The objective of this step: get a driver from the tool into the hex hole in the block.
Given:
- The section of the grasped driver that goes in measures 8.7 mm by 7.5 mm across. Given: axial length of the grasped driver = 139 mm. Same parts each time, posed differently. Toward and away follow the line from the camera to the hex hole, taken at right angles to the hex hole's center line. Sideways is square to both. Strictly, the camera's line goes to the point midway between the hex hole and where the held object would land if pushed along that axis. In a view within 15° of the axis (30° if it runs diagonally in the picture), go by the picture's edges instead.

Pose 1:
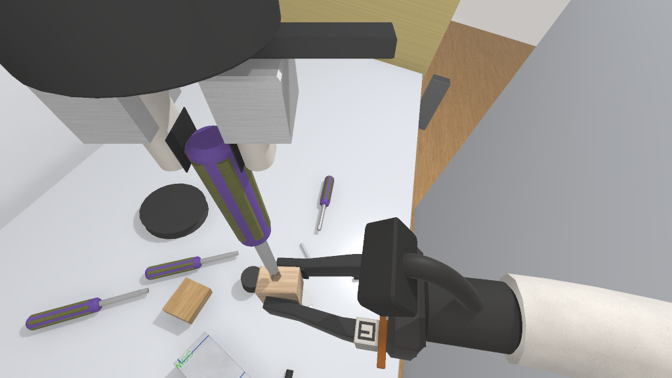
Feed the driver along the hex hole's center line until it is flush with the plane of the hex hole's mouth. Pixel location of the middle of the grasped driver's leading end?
(275, 274)
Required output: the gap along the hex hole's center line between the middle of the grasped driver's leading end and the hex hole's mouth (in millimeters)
8.9

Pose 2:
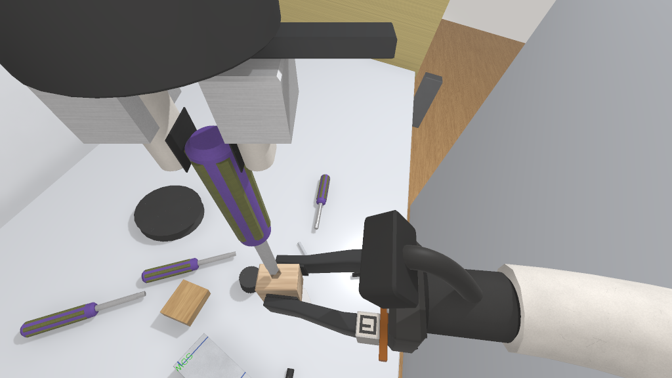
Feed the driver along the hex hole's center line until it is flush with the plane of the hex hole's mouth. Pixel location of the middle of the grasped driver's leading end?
(275, 273)
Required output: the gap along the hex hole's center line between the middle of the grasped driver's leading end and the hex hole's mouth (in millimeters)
7.4

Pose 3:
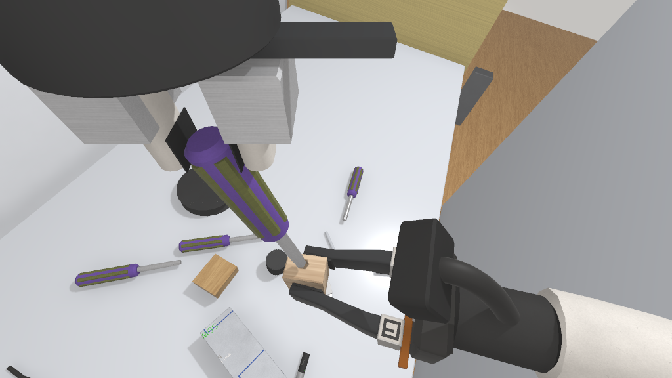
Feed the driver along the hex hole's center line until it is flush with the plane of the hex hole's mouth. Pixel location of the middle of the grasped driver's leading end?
(302, 265)
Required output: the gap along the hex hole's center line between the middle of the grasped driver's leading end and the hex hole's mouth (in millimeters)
6.4

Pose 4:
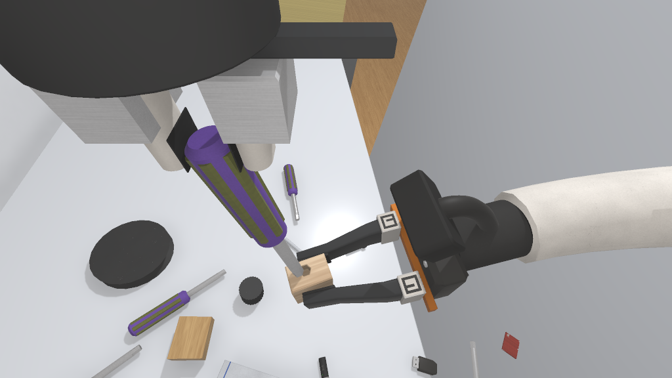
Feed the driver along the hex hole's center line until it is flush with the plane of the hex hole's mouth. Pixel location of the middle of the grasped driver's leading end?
(298, 272)
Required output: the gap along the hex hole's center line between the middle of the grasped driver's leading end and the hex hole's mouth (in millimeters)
0.8

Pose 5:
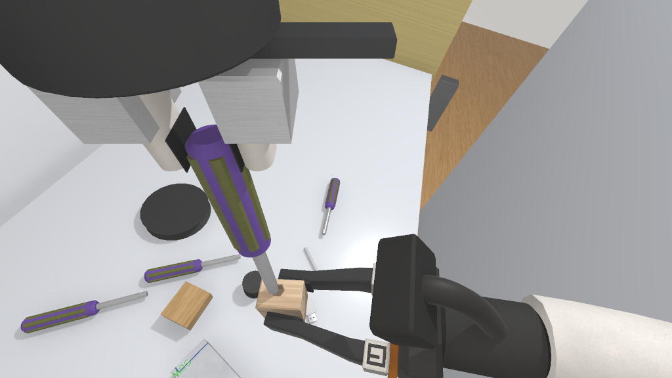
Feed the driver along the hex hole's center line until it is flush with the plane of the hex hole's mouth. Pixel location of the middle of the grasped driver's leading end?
(273, 289)
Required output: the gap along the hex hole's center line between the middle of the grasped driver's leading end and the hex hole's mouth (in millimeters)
0.6

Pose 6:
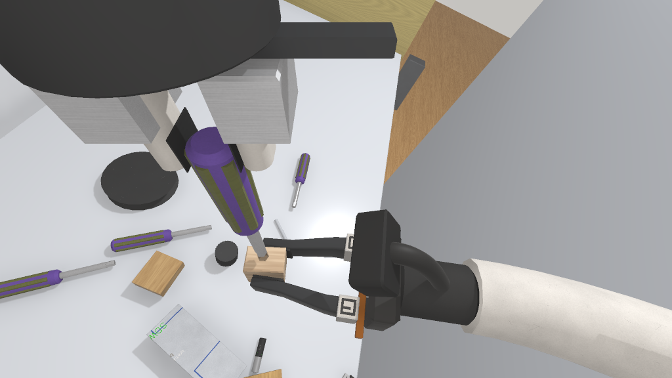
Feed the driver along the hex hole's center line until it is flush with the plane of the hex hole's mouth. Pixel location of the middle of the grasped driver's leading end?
(262, 256)
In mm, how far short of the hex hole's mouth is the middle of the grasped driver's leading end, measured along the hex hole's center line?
Unclear at this size: about 0 to 22 mm. A closer look would help.

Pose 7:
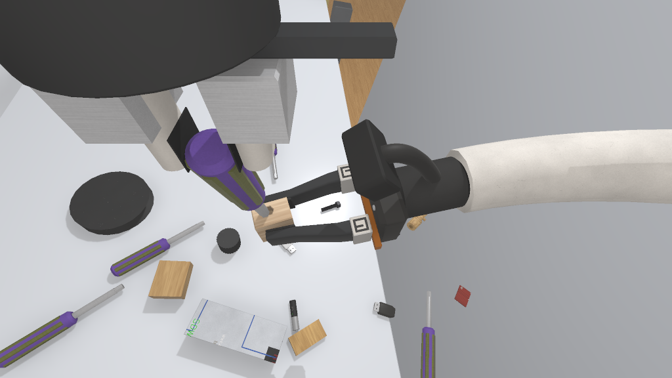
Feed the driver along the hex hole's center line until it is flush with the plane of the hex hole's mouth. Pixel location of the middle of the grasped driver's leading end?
(264, 213)
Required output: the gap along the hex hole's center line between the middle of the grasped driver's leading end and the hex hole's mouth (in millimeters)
0.9

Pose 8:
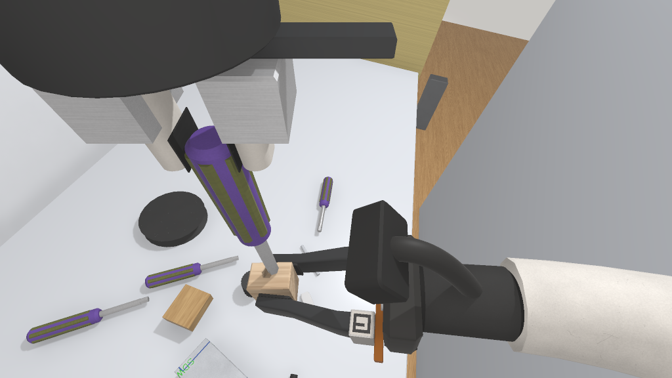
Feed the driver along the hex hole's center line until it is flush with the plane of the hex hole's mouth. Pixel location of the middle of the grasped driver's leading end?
(273, 270)
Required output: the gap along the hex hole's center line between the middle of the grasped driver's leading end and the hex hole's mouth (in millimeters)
1.1
